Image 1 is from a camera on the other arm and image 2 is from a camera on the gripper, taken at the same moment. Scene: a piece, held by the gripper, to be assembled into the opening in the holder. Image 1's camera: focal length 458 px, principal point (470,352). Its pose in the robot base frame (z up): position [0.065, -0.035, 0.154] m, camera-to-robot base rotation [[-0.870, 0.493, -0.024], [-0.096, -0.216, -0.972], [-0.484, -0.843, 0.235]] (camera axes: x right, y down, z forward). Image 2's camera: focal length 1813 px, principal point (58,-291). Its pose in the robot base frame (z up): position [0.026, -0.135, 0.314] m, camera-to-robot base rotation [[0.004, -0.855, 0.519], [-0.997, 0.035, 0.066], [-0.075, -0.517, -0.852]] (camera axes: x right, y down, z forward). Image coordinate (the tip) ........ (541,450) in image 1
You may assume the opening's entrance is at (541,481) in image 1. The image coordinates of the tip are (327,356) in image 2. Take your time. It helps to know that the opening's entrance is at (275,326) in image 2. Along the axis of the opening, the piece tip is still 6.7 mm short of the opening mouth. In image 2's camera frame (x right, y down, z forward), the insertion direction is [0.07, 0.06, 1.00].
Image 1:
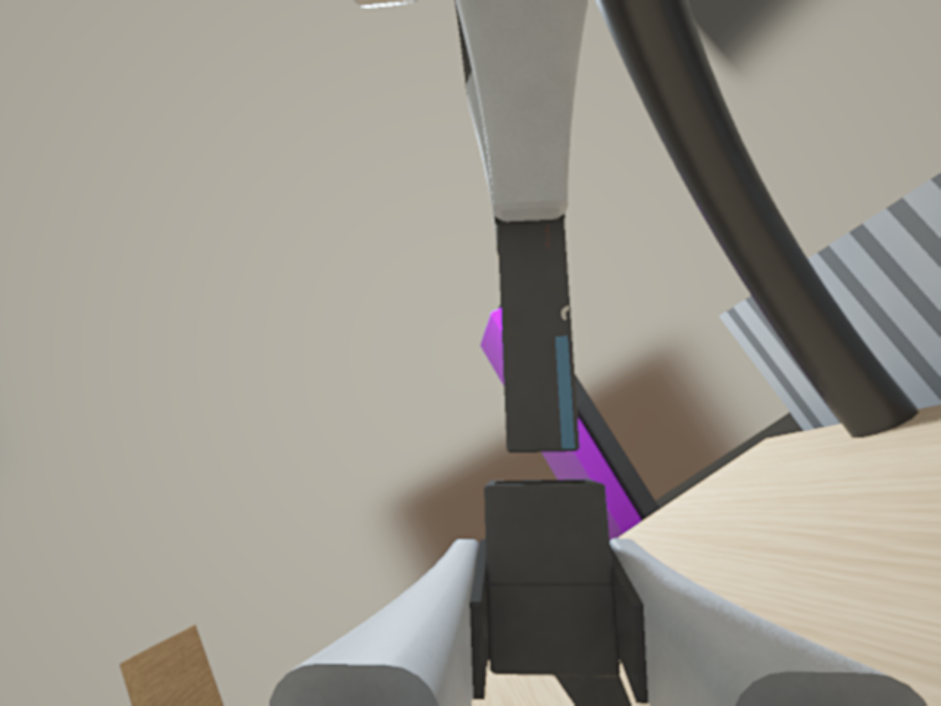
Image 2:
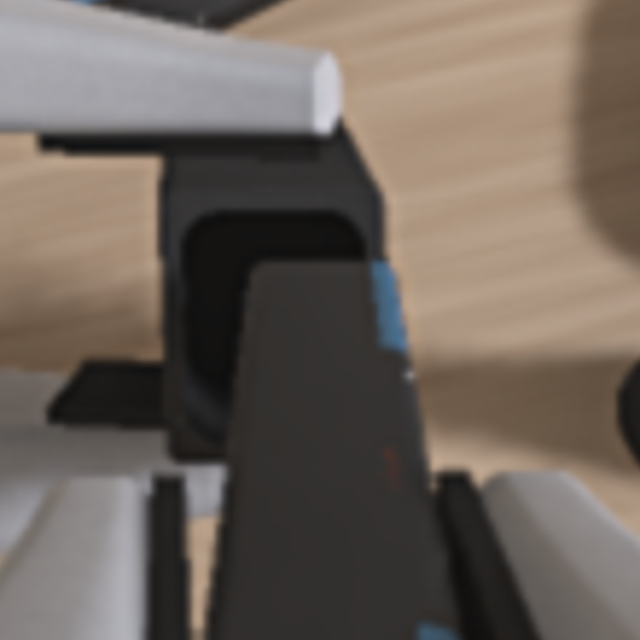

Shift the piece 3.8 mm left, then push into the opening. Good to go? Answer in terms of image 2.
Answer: Not yet. Swing the piece's tail end 4 deg right, pivoting on its tip. Then make that move, and guide it straight in.
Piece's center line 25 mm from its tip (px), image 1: (536,345)
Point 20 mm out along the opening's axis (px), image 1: (536,392)
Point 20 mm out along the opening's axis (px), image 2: (289,398)
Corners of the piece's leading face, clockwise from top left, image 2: (258,267), (388,267), (397,446), (266,445)
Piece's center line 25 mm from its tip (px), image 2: (329,459)
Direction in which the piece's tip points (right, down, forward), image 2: [0.14, 0.06, 0.99]
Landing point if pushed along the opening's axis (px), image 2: (321,334)
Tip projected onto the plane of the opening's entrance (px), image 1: (543,480)
